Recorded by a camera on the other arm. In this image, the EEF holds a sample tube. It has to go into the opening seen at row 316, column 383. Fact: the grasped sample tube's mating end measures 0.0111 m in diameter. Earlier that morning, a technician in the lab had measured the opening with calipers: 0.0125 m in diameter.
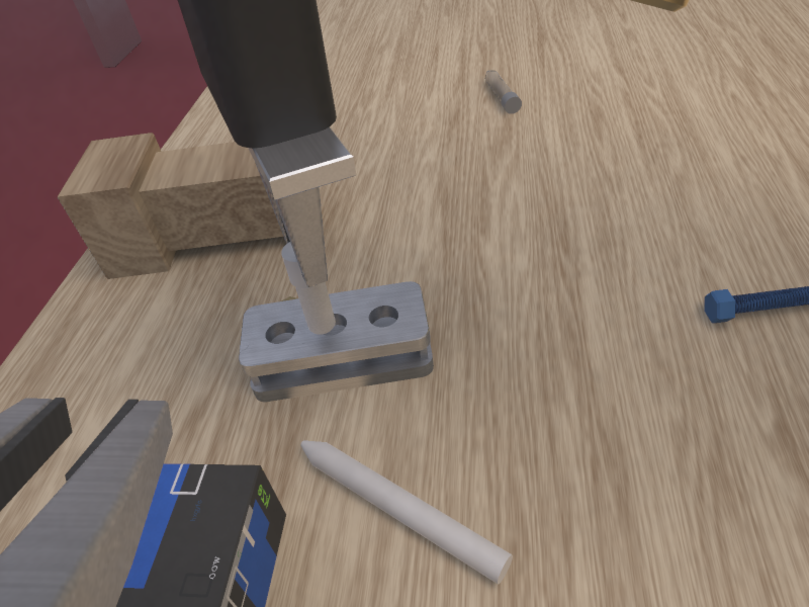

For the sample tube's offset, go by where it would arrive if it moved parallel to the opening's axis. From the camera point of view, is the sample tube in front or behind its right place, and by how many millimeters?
In front, 4 mm
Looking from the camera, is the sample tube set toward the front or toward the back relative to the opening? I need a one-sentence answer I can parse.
It is set toward the front.
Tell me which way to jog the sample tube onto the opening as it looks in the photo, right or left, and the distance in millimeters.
Right, 25 millimeters
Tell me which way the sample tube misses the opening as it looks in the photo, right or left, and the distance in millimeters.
Left, 25 millimeters
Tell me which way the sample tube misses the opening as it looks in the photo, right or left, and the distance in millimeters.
Left, 25 millimeters
